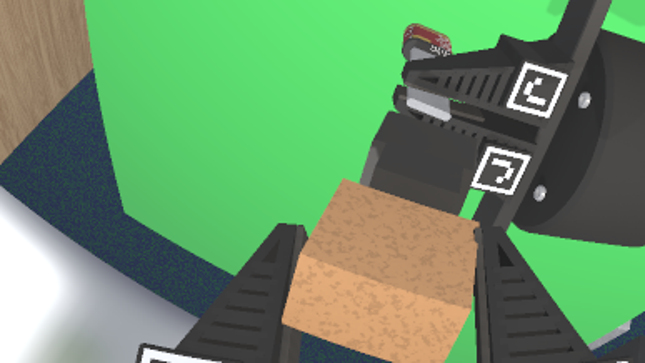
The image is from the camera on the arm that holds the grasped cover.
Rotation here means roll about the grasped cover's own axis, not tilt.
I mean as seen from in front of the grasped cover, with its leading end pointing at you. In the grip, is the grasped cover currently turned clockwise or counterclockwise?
counterclockwise
